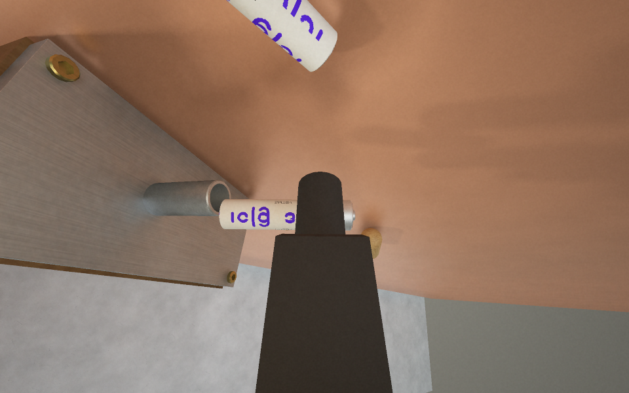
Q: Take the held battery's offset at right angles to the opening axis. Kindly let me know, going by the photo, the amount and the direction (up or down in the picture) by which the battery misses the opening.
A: Down, 5.9 mm

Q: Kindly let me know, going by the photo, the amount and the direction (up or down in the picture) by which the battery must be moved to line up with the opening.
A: Up, 5.9 mm

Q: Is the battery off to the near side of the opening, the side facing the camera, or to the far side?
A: near

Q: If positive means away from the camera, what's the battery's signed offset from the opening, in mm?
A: -5.7 mm

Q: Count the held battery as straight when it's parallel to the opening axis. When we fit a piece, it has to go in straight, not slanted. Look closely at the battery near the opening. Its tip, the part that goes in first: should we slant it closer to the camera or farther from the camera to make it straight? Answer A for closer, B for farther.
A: B

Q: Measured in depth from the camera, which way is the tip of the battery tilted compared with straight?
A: Toward the camera
